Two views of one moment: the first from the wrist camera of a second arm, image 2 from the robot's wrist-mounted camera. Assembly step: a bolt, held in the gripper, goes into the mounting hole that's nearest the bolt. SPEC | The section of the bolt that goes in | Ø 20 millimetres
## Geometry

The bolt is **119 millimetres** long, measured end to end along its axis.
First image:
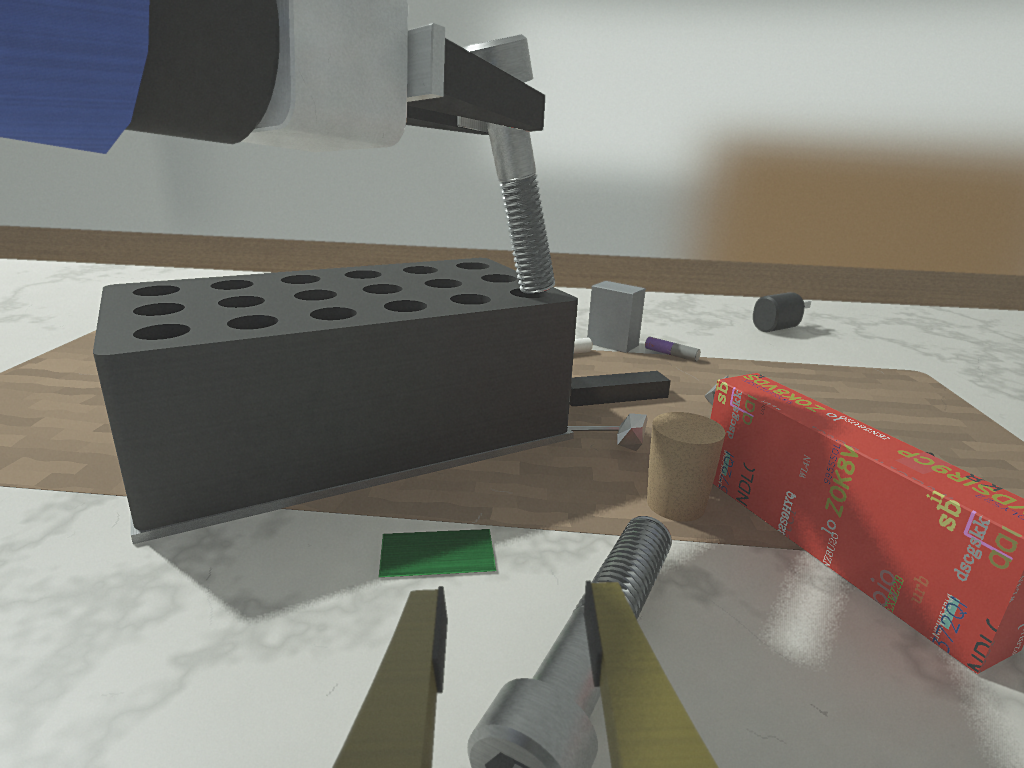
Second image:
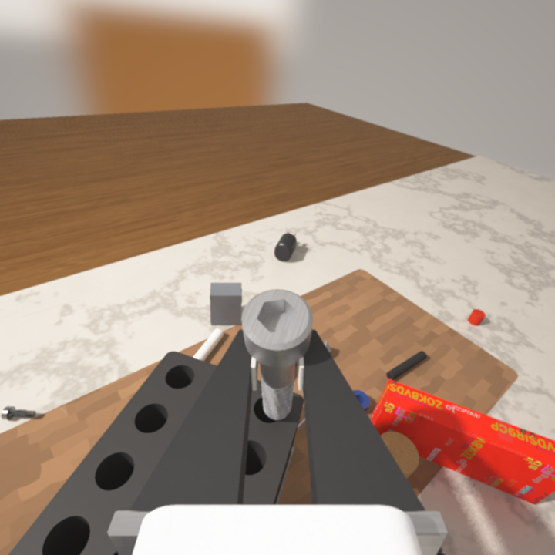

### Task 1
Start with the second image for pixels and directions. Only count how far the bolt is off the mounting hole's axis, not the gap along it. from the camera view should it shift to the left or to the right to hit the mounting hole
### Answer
to the left
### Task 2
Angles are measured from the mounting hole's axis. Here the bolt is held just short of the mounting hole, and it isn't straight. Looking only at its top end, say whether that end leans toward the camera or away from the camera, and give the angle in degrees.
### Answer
Toward the camera, 14.4°
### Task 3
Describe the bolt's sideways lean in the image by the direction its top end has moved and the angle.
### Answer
Left, 3.5°
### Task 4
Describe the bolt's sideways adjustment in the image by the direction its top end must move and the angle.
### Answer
Right, 3.5°
